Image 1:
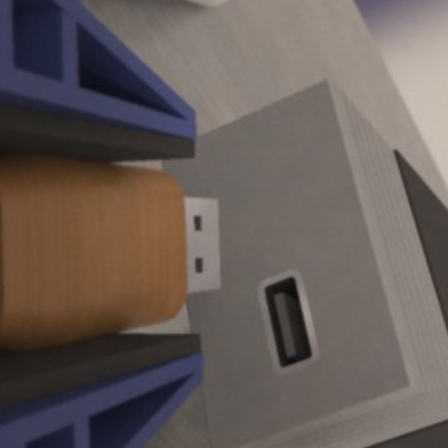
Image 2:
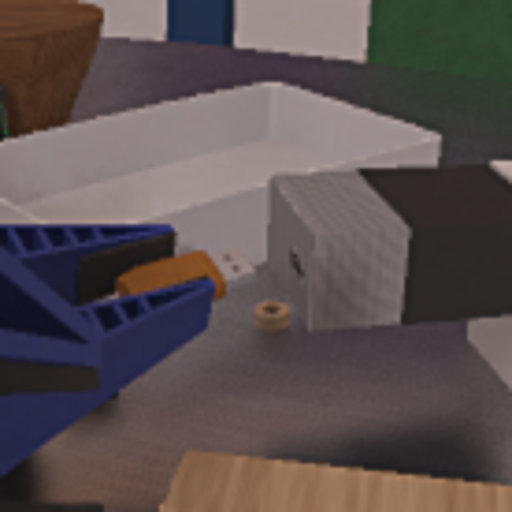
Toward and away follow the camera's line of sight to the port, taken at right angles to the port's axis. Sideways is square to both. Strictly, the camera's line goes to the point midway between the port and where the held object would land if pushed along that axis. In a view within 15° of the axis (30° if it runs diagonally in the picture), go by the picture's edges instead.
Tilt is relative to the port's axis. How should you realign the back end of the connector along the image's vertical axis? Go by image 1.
Tilt it up
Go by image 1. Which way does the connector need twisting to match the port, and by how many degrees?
Counterclockwise, 20°
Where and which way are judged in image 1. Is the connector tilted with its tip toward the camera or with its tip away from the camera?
It's tilted 11° with its tip away from the camera.
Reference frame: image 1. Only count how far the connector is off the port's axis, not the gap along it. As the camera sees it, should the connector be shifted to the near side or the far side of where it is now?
the near side
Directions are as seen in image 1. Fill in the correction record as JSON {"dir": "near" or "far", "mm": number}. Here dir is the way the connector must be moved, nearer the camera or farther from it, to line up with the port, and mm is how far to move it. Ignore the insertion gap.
{"dir": "near", "mm": 9}
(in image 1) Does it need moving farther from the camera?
No.
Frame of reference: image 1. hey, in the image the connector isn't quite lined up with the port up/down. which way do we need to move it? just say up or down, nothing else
down
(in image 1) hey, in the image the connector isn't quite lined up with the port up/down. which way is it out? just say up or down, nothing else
up
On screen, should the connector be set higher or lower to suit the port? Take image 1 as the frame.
lower
